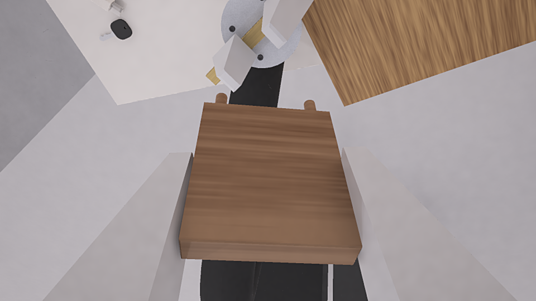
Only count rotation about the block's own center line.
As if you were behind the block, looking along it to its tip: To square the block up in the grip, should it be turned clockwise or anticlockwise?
Anticlockwise

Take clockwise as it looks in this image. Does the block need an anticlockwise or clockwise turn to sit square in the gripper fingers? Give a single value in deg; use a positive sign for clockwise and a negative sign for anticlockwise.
-8

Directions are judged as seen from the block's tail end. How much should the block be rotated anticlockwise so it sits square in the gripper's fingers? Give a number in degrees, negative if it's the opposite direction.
+8

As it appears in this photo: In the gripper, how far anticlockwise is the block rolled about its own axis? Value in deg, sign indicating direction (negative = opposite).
-8
